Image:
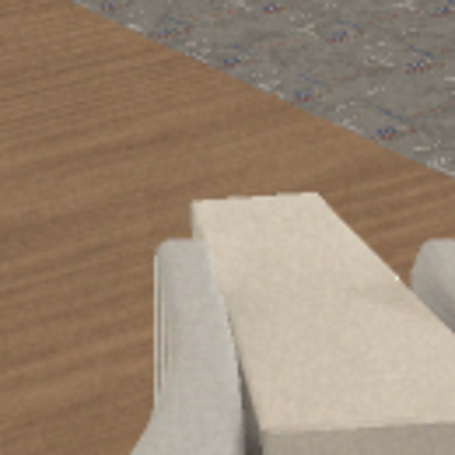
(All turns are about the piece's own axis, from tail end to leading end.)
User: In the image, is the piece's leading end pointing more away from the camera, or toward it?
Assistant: Away
